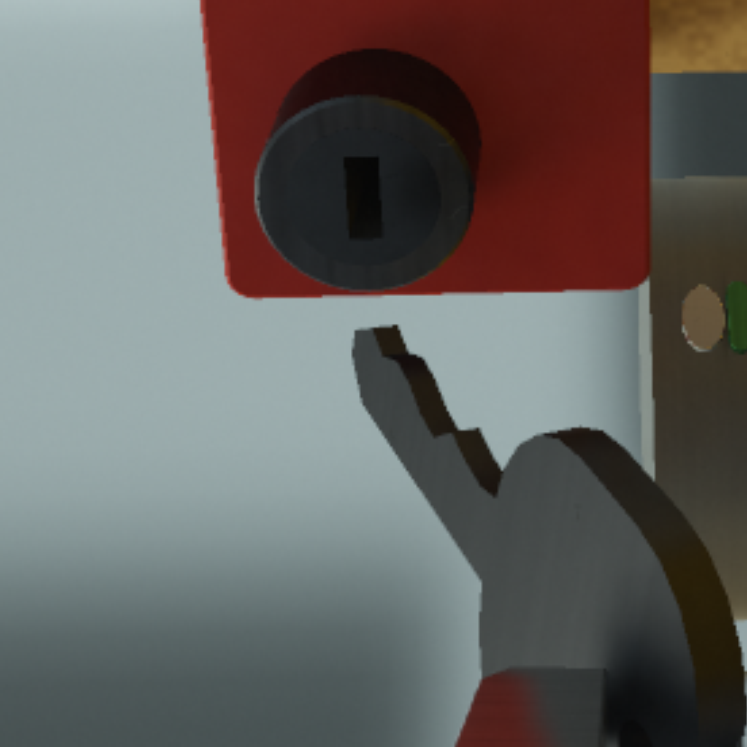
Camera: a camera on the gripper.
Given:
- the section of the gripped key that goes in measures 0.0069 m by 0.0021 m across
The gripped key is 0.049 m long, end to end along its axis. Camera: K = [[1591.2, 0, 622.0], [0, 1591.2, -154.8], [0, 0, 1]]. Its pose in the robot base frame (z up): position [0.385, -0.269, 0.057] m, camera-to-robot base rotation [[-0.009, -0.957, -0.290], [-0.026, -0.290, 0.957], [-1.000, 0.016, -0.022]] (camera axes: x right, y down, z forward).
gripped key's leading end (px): (365, 340)
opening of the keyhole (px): (363, 197)
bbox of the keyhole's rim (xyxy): [343, 156, 383, 239]
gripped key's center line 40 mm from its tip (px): (624, 700)
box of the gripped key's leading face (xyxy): [351, 326, 380, 354]
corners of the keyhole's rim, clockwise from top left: (343, 156), (378, 156), (383, 238), (349, 239)
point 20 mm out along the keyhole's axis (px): (327, 338)
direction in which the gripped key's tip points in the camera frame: [-0.50, -0.25, 0.83]
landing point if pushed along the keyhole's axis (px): (383, 258)
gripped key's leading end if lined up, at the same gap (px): (343, 275)
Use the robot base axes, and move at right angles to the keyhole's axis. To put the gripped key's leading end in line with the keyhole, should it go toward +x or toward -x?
+x
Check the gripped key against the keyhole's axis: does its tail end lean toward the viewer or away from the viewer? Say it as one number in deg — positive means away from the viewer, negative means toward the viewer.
-8
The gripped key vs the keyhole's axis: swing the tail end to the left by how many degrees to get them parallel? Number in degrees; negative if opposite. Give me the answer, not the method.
27
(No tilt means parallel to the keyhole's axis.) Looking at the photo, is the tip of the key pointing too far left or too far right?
It's pointing too far left.
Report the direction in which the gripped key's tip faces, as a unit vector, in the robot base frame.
[0.00, 0.88, 0.48]
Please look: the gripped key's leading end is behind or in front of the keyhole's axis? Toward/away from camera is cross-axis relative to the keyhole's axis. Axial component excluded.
behind
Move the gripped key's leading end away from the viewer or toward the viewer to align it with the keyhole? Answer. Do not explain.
toward
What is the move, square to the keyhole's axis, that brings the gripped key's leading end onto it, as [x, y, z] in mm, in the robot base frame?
[5.8, 0.0, 1.4]
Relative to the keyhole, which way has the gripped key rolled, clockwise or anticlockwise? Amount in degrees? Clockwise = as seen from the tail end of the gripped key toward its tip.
clockwise, 11°
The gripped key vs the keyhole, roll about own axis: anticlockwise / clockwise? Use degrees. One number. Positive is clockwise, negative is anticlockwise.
11
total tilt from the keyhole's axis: 28°
